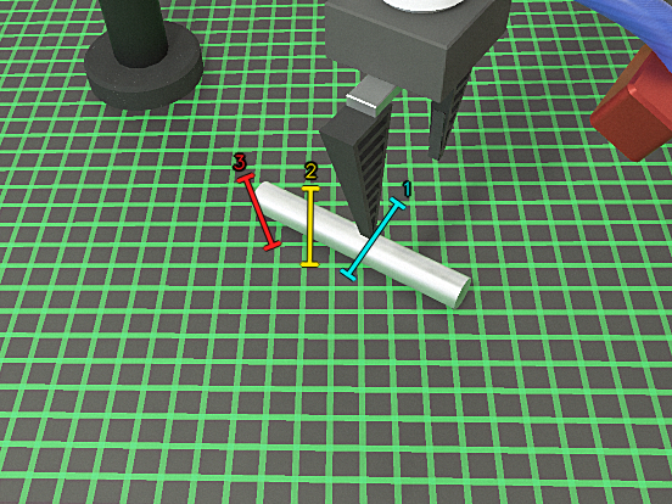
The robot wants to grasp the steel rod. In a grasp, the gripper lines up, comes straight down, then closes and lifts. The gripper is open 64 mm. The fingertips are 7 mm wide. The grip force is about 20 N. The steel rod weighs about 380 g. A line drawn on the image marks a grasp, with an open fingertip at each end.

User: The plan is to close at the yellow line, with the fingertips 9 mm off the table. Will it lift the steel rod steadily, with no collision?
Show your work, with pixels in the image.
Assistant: Open fingertips: (309, 264) and (310, 188)
Way in: clear.
The fingers overlap it by 11 mm from their tips.
Width at the pads: 28 mm
Once gripped, the pads press on it about 25° from head-on.
Weight: about 380 g
Center of mass: (356, 242), 35 mm horizontally from the middle of where it's gripped
That's more twist than the pads can resist.
Answer: No.
